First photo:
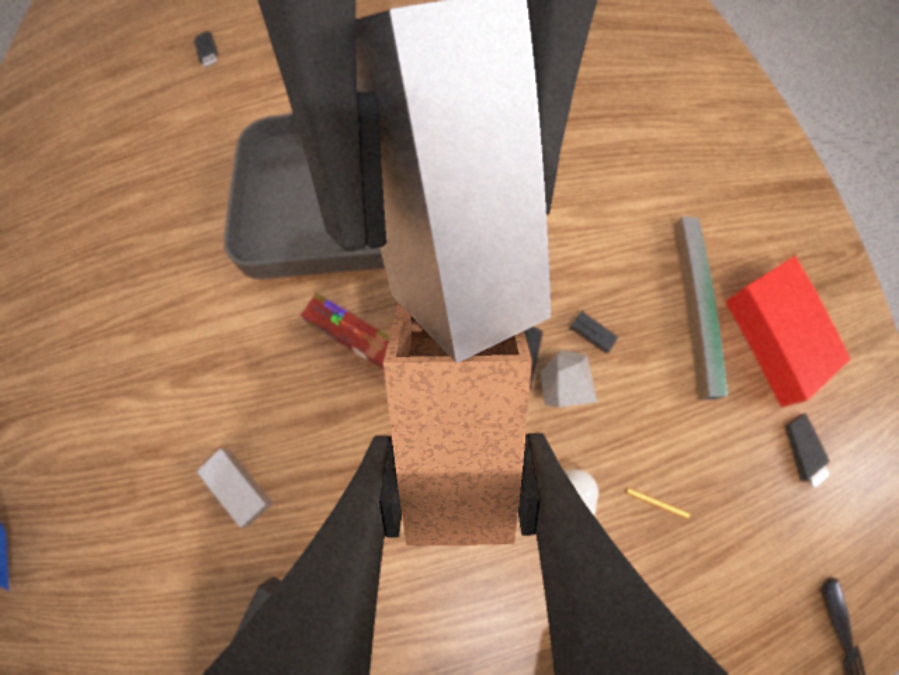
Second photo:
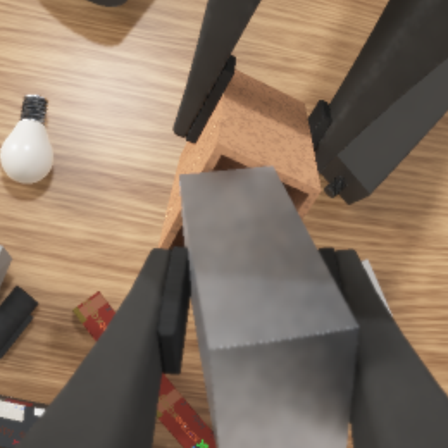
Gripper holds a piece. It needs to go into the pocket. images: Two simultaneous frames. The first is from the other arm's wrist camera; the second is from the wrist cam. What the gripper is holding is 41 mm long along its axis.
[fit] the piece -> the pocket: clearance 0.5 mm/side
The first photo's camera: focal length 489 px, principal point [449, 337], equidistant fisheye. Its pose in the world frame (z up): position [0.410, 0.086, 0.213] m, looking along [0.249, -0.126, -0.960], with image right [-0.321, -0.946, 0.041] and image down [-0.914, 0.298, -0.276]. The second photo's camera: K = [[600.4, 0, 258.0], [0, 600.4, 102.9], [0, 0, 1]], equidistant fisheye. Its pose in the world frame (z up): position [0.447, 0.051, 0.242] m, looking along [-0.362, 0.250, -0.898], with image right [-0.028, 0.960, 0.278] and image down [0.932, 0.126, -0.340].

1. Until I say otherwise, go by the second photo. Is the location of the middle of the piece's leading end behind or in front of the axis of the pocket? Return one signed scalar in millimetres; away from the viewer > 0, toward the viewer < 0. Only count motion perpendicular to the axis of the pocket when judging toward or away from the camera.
-0.9

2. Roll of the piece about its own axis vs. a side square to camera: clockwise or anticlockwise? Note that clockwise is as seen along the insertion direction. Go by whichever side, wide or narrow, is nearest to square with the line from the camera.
clockwise

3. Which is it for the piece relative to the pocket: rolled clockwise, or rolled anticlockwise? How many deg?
anticlockwise, 29°

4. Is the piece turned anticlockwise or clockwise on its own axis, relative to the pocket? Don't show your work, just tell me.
anticlockwise

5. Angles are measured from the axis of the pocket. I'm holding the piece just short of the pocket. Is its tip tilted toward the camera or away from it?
Away from the camera.

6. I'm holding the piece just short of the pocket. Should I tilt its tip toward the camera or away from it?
Toward the camera.

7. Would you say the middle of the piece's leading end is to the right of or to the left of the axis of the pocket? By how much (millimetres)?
left, 1.1 mm

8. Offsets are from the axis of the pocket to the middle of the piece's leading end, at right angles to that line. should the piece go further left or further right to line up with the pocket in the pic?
further right

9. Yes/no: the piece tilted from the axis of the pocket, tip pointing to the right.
no

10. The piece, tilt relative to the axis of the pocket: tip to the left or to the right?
left
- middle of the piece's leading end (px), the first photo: [465, 305]
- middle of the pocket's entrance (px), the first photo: [456, 318]
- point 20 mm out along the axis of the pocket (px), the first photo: [454, 183]
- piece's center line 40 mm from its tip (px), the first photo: [417, 15]
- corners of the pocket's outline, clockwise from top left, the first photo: [408, 290], [503, 289], [519, 354], [395, 357]
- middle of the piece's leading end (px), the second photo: [229, 227]
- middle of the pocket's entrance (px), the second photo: [235, 224]
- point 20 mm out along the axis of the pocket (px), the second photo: [231, 303]
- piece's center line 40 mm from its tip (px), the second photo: [283, 403]
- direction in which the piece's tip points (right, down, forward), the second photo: [-0.19, -0.30, 0.94]
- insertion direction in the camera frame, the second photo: [0.00, -0.38, 0.92]
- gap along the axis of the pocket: 2.3 mm
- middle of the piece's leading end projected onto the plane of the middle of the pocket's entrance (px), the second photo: [229, 219]
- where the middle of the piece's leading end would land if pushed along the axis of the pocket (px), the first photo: [466, 319]

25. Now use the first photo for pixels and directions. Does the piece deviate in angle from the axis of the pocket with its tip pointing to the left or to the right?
right

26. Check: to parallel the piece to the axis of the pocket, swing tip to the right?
no
